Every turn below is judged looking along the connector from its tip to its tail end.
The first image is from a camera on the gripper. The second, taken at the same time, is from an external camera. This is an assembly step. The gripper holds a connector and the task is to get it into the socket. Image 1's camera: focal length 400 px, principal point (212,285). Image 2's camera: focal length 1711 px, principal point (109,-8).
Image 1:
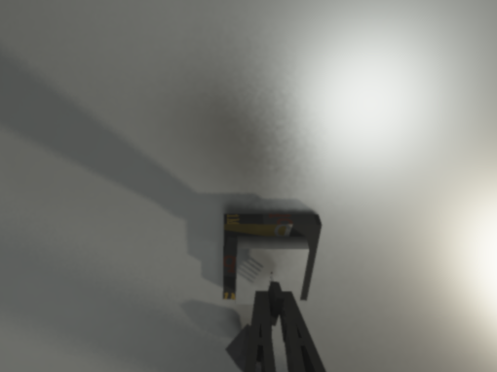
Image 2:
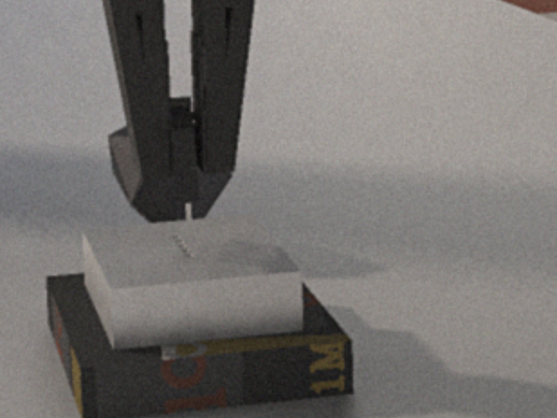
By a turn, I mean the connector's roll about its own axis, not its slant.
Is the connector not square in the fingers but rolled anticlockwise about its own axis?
yes

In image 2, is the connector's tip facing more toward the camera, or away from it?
away
